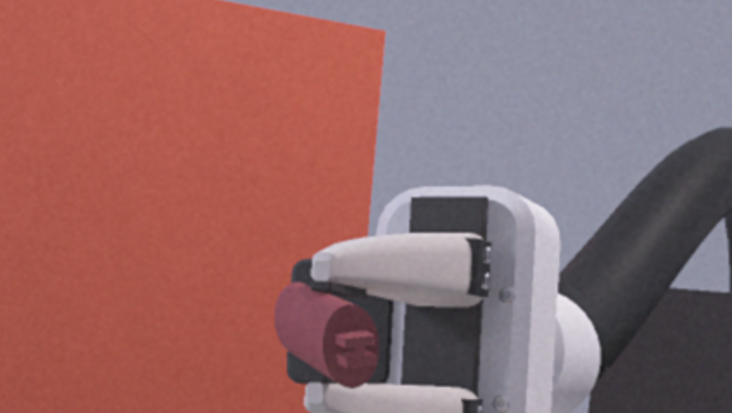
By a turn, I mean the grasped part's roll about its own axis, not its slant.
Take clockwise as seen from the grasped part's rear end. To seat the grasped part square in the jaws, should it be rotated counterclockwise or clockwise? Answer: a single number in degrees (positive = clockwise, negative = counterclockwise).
-10
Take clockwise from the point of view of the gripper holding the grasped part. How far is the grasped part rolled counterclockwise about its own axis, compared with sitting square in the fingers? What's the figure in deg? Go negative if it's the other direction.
-10
